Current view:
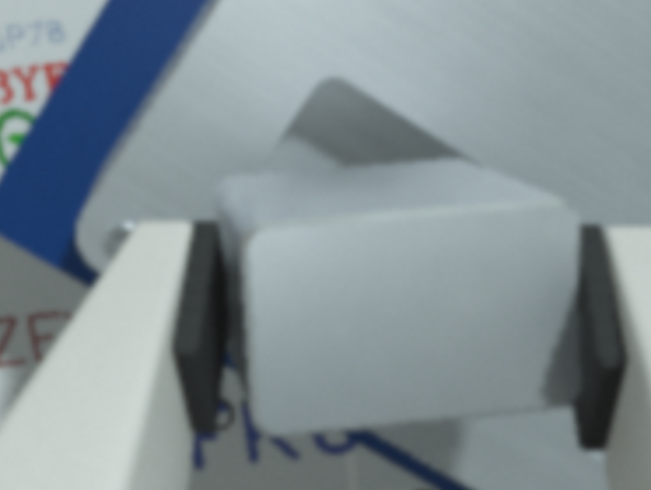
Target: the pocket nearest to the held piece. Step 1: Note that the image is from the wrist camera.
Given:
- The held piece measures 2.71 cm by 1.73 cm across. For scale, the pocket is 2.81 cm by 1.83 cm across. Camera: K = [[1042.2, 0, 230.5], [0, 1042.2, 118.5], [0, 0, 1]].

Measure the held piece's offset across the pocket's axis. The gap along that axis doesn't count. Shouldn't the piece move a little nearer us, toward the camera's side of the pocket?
Yes

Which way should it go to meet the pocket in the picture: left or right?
Right

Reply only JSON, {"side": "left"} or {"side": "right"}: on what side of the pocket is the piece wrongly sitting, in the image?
{"side": "left"}

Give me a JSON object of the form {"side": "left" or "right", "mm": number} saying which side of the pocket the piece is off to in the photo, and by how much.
{"side": "left", "mm": 5.3}

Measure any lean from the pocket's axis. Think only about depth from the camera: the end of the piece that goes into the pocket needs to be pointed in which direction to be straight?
Toward the camera

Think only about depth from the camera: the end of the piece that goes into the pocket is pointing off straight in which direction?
Away from the camera

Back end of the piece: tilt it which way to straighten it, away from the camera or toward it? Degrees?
Away from the camera, 9°

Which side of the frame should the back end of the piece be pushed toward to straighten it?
Left

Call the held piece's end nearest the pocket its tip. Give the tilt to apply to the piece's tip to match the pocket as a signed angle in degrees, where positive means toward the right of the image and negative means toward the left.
+10°

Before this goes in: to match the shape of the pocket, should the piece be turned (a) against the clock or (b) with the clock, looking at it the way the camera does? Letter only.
b
